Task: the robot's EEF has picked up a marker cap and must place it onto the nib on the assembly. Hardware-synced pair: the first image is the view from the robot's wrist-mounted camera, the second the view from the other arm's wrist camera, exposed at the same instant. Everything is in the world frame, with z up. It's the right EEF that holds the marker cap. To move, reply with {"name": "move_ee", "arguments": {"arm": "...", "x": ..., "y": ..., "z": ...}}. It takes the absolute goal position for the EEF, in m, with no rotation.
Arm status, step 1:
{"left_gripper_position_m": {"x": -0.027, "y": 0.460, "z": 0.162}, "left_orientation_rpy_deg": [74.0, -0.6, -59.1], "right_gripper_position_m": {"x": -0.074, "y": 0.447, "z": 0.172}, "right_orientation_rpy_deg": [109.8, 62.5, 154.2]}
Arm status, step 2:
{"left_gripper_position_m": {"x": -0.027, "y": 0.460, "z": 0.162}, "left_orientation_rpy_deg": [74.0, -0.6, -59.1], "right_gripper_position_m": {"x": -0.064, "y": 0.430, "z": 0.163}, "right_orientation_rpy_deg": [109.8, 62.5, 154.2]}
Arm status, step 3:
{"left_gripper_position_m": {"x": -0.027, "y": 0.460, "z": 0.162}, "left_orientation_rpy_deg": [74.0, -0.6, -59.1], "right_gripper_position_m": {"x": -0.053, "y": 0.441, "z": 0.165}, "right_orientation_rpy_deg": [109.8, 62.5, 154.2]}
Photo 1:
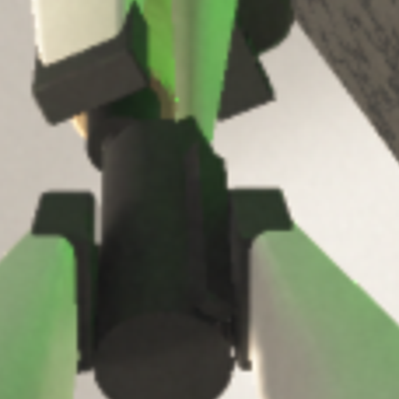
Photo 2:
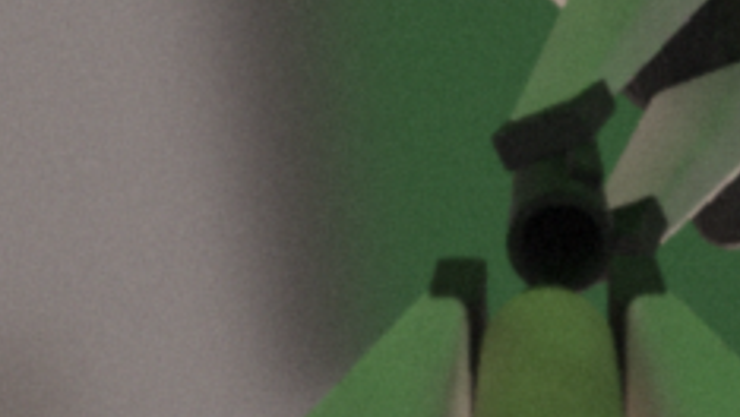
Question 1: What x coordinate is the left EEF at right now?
-0.027 m
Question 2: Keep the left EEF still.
{"name": "move_ee", "arguments": {"arm": "left", "x": -0.027, "y": 0.460, "z": 0.162}}
